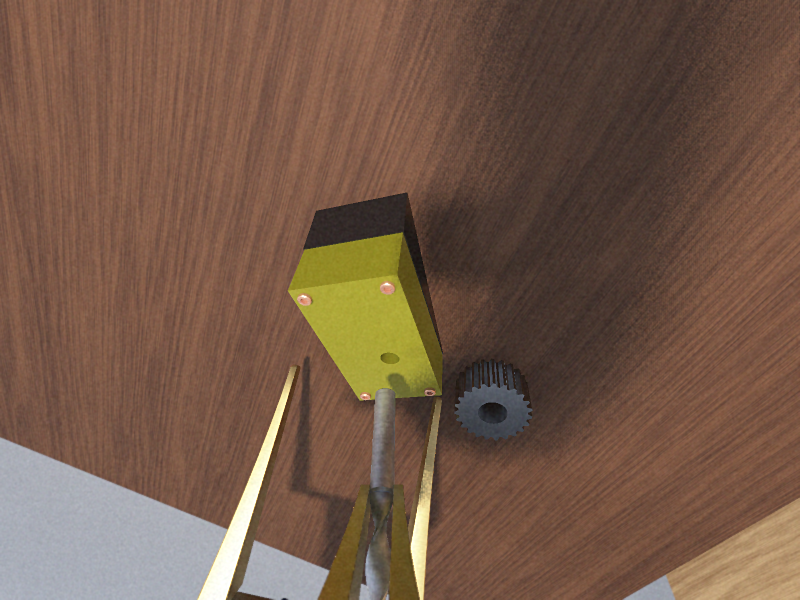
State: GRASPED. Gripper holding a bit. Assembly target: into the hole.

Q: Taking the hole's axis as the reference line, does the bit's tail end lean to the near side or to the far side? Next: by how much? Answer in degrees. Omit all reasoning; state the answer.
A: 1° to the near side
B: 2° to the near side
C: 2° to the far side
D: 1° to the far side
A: B
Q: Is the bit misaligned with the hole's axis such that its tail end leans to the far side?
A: no
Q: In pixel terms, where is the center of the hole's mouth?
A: (389, 358)
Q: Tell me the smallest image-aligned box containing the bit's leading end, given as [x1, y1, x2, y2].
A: [377, 387, 393, 396]
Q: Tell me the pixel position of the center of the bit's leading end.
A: (385, 392)
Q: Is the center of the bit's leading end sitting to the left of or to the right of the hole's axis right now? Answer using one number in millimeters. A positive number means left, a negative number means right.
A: 0.0
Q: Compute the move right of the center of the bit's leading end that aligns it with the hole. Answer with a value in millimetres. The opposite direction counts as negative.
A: 0.0
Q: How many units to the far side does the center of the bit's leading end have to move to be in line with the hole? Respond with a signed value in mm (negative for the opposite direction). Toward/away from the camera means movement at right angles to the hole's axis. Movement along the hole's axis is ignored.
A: 0.0
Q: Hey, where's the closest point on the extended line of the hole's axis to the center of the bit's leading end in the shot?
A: (385, 392)
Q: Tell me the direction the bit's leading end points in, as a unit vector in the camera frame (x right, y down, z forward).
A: [0.00, -0.70, 0.72]
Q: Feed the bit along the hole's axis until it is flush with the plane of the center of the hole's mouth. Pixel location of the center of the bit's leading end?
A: (389, 358)
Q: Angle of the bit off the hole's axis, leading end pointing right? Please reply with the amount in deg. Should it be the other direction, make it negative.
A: -5
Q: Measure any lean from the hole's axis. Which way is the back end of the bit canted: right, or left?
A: It's canted right.
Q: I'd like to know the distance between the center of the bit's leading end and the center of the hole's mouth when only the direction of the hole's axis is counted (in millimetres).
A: 18.9
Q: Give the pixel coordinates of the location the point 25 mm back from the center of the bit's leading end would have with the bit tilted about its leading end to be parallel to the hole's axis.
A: (378, 445)
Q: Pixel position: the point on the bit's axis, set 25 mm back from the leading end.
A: (383, 445)
